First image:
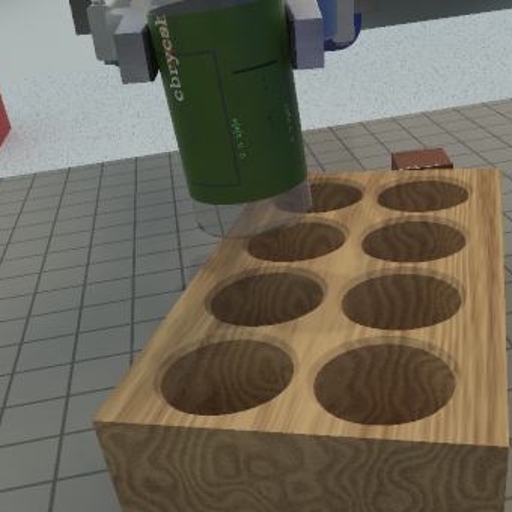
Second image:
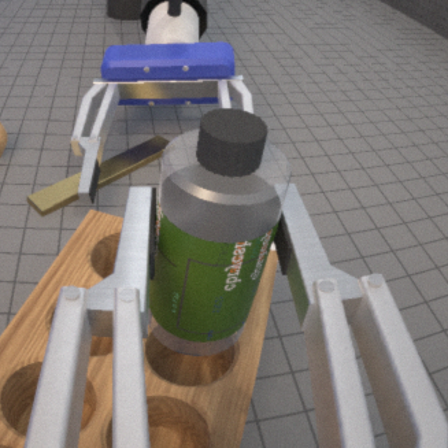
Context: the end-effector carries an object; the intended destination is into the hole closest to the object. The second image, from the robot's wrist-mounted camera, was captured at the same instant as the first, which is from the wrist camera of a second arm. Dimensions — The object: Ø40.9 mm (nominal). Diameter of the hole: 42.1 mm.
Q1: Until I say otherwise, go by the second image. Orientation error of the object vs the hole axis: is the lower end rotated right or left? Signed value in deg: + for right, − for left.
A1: -3
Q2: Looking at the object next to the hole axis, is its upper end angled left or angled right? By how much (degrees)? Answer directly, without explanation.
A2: 3° right
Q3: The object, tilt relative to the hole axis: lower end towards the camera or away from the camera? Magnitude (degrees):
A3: 0°
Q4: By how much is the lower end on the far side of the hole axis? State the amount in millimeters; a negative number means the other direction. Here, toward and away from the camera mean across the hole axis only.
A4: -3.4
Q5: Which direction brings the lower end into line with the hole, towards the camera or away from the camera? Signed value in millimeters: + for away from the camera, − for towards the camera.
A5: 3.4
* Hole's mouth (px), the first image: (266, 294)
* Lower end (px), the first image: (255, 216)
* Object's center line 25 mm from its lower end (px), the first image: (241, 145)
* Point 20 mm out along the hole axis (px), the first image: (258, 244)
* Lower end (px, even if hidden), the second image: (195, 318)
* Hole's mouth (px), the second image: (190, 346)
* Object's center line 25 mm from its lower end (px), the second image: (203, 282)
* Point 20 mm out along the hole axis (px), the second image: (193, 323)
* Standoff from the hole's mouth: 28.9 mm
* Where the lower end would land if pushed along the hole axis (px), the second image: (190, 352)
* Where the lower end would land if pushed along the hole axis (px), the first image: (265, 289)
